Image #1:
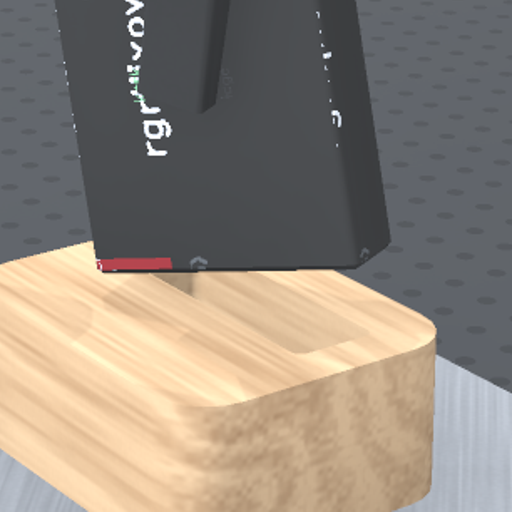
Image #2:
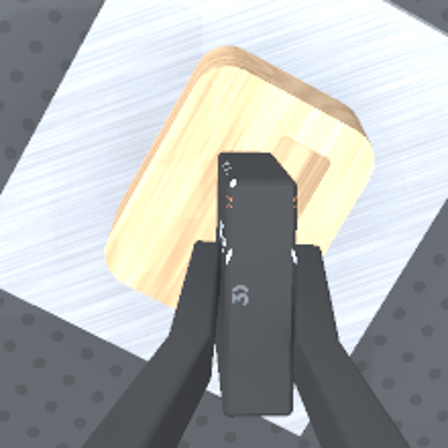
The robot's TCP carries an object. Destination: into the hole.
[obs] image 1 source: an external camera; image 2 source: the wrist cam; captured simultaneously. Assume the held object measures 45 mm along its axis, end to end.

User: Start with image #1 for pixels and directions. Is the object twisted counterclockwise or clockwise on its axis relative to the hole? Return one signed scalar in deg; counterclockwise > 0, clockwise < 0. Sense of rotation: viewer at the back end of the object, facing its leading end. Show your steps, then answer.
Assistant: Across its leading end, its midline runs from (121, 263) to (371, 258)
Matched to the hole, that would run from (164, 244) to (329, 277)
So it's rolled about 27° counterclockwise
Answer: +27

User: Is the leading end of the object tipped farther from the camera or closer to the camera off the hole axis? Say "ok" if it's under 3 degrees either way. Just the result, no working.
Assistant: closer

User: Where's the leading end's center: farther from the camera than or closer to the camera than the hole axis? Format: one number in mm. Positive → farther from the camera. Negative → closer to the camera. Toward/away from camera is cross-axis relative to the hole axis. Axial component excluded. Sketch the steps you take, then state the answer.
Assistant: Image #1: leading end at (243, 260), hole at (244, 295)
Image #2: leading end at (243, 244), hole at (263, 224)
Let g be the gap along the axis, d the offset away from image #1's camera, and s the offset to the right in image #1
s ≈ -0.3 mm
In image #1 it looks 4.7 mm out along the axis: 0.92 g + 0.39 d = 4.7
In image #2 it looks -4.7 mm across the axis (right is positive): 0.94 d + 0.34 s = -4.7
Solving: g = 7.2 mm, d = -4.9 mm
Answer: -4.9
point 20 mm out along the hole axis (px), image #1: (246, 161)
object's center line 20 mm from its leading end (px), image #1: (221, 120)
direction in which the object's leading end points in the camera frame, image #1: [0.15, 0.98, 0.10]
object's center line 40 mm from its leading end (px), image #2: (258, 291)
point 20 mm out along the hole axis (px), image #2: (266, 261)
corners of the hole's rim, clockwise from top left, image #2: (282, 134), (333, 160), (243, 311), (194, 286)
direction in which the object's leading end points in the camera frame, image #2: [-0.09, 0.03, 1.00]
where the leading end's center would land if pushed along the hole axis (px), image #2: (243, 231)
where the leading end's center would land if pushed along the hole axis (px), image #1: (242, 308)

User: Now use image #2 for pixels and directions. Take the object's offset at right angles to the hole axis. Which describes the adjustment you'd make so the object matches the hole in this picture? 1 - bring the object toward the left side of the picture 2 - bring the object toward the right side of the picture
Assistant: 2

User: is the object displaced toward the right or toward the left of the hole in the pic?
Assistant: toward the left
